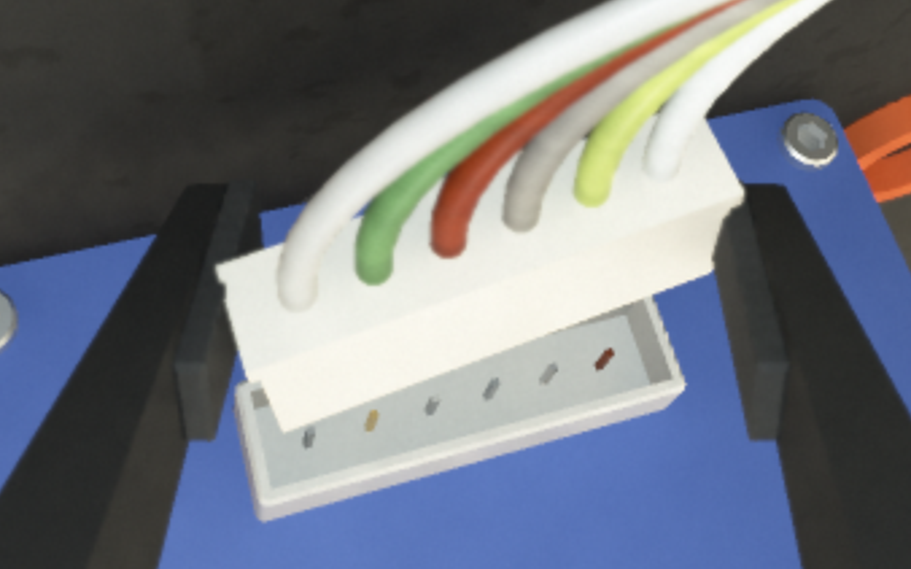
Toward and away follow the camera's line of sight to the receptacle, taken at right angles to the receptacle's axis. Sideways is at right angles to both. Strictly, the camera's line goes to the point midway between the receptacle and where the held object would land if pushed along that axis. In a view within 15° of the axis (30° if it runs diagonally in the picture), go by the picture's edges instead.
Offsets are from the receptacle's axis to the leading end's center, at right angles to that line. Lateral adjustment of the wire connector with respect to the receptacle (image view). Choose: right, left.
Right

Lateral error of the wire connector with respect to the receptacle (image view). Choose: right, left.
Left

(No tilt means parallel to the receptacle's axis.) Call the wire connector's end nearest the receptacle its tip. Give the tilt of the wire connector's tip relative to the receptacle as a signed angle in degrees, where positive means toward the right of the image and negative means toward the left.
+11°

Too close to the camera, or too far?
Too far.

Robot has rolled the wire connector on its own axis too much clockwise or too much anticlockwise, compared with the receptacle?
anticlockwise

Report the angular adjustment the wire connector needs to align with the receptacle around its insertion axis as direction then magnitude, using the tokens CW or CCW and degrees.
CW 3

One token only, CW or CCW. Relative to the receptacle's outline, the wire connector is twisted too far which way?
CCW

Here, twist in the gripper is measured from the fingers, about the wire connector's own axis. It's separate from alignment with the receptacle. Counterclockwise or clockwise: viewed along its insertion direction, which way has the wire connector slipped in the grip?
It has slipped counterclockwise in the grip.

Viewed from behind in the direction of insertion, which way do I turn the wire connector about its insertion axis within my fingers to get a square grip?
Clockwise
